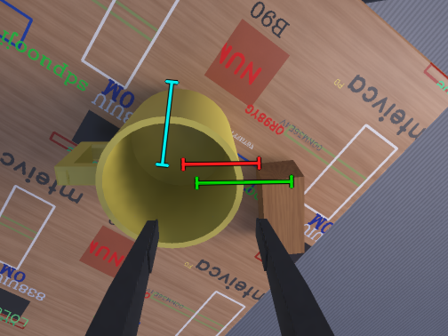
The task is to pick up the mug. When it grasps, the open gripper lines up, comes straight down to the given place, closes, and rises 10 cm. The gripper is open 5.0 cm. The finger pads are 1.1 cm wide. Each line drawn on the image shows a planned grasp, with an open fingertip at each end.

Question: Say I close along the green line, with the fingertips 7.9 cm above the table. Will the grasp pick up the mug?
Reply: No.
